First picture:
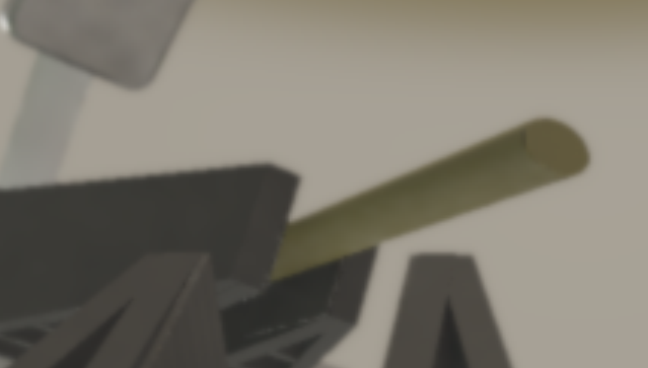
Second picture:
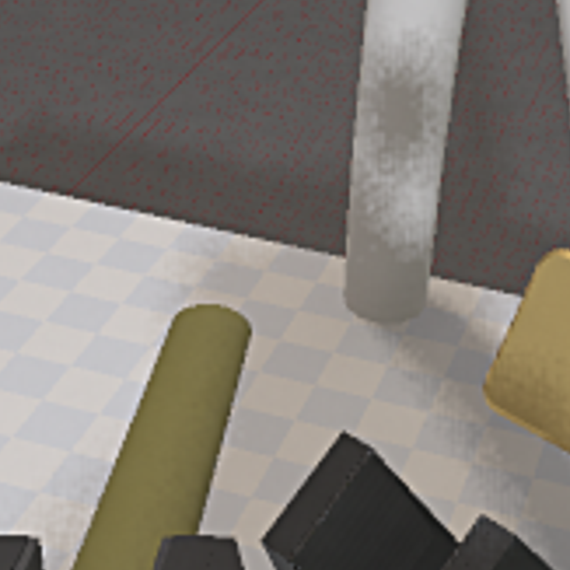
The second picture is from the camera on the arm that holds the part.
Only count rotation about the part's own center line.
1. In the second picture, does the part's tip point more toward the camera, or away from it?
Away
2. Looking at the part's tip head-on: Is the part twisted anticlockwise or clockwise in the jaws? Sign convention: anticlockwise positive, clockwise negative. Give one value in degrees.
5
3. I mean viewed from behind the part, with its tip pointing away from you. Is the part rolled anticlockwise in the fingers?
No
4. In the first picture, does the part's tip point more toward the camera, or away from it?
Toward
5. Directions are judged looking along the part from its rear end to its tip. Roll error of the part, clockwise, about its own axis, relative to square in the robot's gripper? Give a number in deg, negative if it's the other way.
5
